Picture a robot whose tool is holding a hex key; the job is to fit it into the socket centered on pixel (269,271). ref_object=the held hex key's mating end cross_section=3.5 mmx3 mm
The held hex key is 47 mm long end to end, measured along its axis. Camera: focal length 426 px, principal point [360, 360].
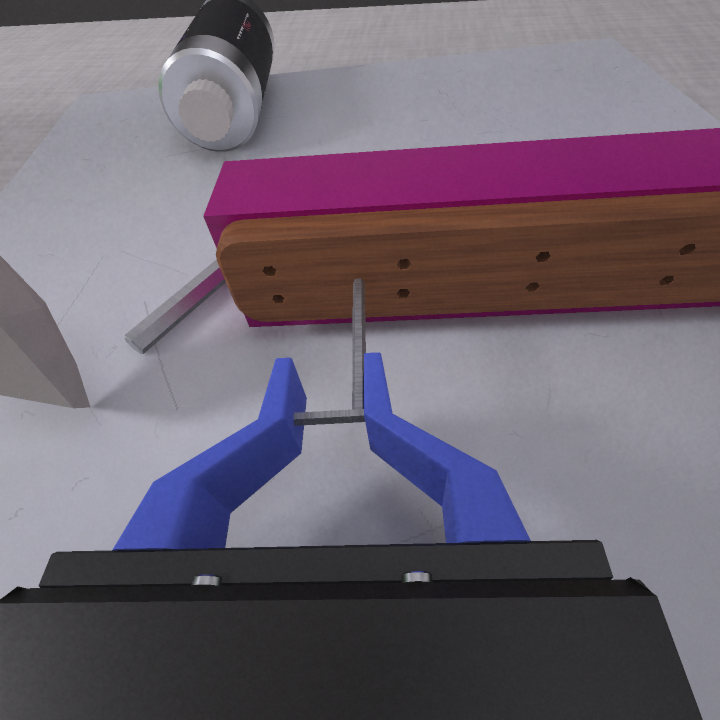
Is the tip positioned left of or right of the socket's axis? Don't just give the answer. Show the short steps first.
Tip at [358, 281], socket at [269, 271]
Gap along the axis ≈ 1.4 mm
Pushed straight in, it lands at [358, 278]
Its miss has a component of 89.2 px right
Scale that way ≈ 3.43 px/mm
Offset = 89.2 / 3.43 = 26.0 mm
=> right
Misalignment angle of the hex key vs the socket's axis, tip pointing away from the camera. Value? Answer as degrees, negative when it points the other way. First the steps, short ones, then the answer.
Tip at [358, 281]
30 mm back along its center line: [359, 363]
If it were straight, that would be at [358, 363]
The difference has a component of 0.1 px closer to the camera
At about 2.42 px/mm, that's 0.1 / 2.42 = 0.0 mm
Its rear end leans asin(0.0 / 30) = 0° that way
=> 0
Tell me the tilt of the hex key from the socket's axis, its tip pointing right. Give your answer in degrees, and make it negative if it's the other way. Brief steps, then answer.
Tip at [358, 281]
30 mm back along its center line: [359, 363]
If it were straight, that would be at [358, 363]
The difference has a component of 1.1 px right
At about 3.94 px/mm, that's 1.1 / 3.94 = 0.3 mm
Its rear end leans asin(0.3 / 30) = 1° that way, so its tip points left
=> -1
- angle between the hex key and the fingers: 1°
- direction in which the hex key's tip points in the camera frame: [-0.01, -0.80, 0.60]
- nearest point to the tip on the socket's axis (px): [269, 274]
